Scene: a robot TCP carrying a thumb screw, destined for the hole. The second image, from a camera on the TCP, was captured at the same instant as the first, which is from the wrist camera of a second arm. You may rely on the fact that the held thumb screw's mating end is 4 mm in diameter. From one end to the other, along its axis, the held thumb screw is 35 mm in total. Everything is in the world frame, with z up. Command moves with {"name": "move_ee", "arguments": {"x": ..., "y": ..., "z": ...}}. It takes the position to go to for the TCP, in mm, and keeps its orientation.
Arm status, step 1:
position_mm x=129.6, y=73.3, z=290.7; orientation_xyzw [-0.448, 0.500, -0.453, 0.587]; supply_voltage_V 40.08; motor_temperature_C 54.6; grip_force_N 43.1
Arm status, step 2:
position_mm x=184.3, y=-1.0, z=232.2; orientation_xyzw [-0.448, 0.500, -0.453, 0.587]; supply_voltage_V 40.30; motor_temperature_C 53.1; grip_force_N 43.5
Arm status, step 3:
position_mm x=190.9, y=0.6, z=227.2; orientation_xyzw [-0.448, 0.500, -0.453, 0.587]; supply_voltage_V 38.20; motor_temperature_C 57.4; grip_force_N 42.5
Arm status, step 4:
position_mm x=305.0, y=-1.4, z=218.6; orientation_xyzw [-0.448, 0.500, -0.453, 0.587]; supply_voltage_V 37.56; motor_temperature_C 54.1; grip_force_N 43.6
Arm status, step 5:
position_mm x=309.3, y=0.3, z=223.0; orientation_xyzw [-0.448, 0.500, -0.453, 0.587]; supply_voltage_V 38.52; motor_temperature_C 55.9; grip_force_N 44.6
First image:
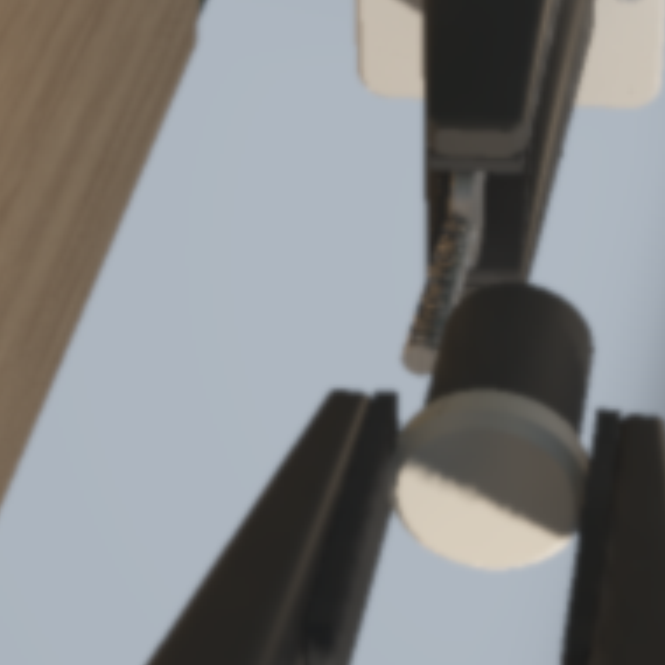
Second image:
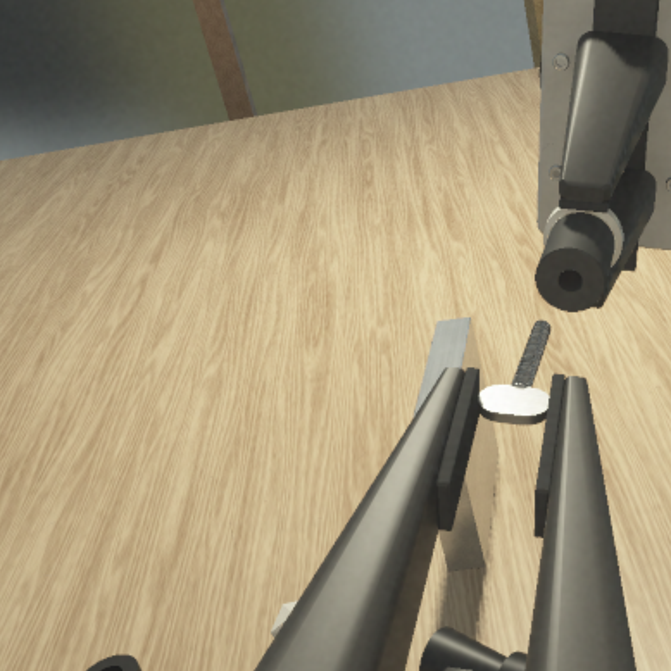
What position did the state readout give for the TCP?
x=309.3, y=0.3, z=223.0
